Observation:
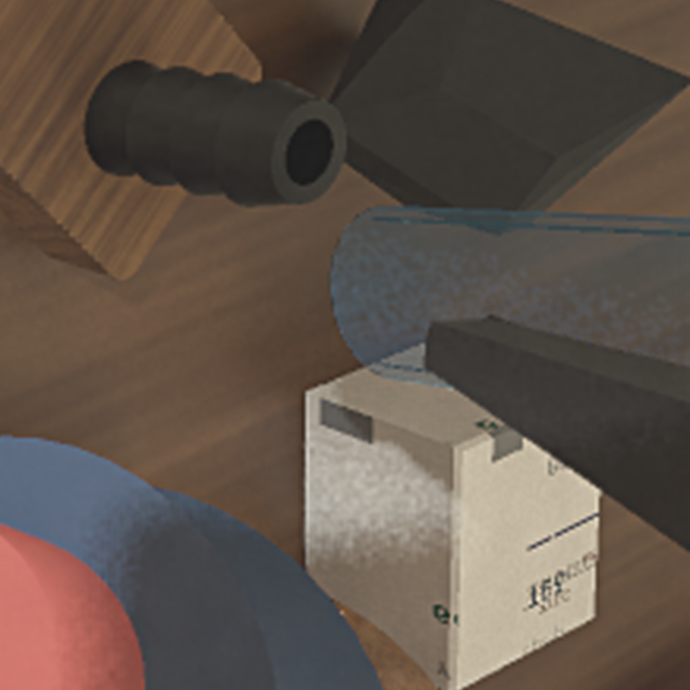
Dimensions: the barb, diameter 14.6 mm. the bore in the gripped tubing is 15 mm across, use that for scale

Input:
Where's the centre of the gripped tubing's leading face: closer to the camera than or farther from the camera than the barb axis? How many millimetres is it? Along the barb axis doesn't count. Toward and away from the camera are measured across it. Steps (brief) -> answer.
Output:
Leading end at (389, 291), barb at (309, 152)
Gap along the axis ≈ 7.7 mm
Pushed straight on, it lands at (299, 267)
Its miss has a component of 23.7 px farther from the camera
Scale that way ≈ 6.21 px/mm
Offset = 23.7 / 6.21 = 3.8 mm
Final answer: Farther, 3.8 mm
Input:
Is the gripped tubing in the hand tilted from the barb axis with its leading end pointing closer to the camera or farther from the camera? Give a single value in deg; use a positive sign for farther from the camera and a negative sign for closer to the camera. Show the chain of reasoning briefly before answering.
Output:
If it were straight, the gripped tubing would be seen about 64° from end-on
It's seen about 60° from end-on
Its back end leans 64 - 60 = 4° closer to the camera, so its leading end points farther from the camera
Final answer: 4
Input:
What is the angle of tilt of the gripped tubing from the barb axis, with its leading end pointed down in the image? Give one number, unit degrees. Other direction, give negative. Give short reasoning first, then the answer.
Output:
Leading end at (389, 291)
10 mm back along its center line: (523, 305)
If it were straight, that would be at (524, 329)
The difference has a component of 23.1 px up in the image
At about 10.79 px/mm, that's 23.1 / 10.79 = 2.1 mm
Its back end leans asin(2.1 / 10) = 12° that way, so its leading end points down in the image
Final answer: 12
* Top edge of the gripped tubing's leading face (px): (391, 207)
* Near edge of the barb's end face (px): (274, 143)
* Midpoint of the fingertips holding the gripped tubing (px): (591, 336)
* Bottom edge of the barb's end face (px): (294, 203)
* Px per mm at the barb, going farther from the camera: 6.3
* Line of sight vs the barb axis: 61°
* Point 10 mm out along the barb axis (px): (430, 175)
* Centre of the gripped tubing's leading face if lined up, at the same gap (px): (400, 169)
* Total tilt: 13°
